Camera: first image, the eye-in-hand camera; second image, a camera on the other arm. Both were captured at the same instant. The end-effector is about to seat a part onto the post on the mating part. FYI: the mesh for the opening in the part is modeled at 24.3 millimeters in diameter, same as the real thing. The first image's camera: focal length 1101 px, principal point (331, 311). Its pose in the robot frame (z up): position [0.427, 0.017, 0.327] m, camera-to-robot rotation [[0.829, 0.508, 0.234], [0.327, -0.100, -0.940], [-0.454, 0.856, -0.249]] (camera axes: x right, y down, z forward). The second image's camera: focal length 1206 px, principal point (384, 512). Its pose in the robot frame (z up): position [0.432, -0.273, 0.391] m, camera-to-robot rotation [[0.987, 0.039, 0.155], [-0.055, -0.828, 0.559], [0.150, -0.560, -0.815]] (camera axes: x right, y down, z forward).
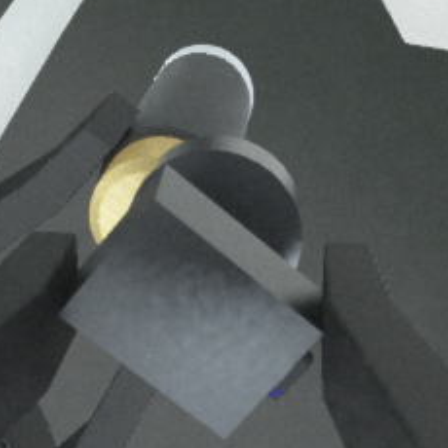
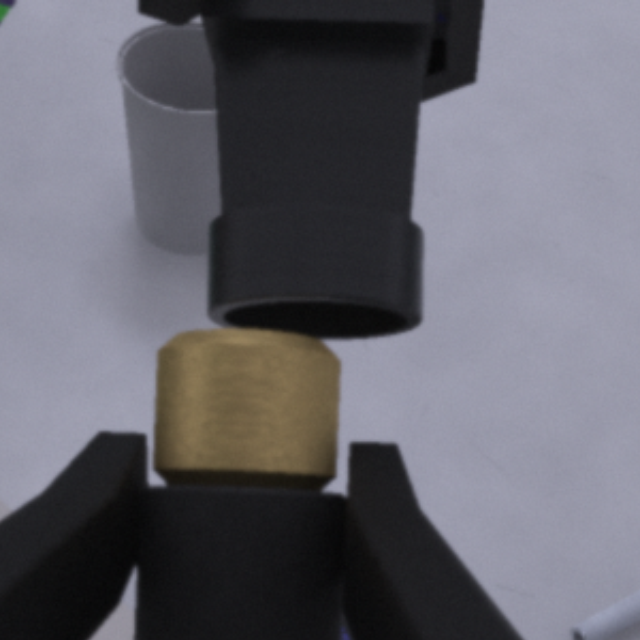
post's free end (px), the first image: (151, 222)
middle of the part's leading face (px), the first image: (219, 217)
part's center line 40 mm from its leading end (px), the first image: (198, 297)
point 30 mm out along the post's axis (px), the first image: (125, 286)
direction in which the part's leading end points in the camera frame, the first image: [-0.02, -0.35, 0.93]
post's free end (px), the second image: (250, 341)
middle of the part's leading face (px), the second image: (315, 320)
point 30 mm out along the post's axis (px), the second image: (259, 98)
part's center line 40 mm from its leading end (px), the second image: (320, 22)
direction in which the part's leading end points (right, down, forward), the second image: [-0.01, 1.00, -0.04]
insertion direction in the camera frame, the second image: [-0.04, 1.00, -0.01]
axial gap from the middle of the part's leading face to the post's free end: 4.5 mm
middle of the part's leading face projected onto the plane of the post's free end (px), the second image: (314, 355)
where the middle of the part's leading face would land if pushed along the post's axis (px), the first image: (221, 209)

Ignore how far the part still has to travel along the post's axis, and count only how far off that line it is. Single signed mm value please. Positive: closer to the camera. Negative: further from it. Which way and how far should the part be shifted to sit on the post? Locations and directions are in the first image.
-6.4

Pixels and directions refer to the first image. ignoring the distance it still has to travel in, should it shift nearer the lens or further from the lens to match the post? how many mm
further from the lens, 6.4 mm

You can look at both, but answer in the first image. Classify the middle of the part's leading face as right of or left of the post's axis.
right

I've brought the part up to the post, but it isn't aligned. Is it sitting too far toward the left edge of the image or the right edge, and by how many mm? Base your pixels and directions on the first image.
The right edge, 10.6 mm

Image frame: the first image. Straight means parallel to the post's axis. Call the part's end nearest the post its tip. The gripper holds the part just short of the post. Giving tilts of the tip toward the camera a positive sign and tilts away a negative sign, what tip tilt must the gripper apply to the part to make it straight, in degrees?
+2°

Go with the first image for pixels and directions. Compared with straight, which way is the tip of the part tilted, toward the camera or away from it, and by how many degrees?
Away from the camera, 2°
